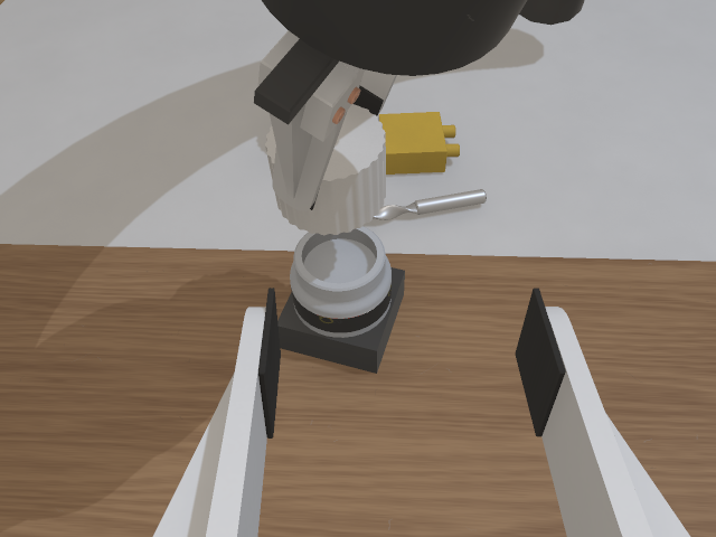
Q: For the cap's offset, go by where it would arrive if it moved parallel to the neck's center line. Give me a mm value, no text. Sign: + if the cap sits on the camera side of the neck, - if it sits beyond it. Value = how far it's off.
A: -5.5

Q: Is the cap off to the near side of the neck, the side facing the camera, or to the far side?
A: far

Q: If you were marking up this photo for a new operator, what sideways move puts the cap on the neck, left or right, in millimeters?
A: Right, 1.7 mm

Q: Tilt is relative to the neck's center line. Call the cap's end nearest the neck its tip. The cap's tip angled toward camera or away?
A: away

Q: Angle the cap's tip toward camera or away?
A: toward
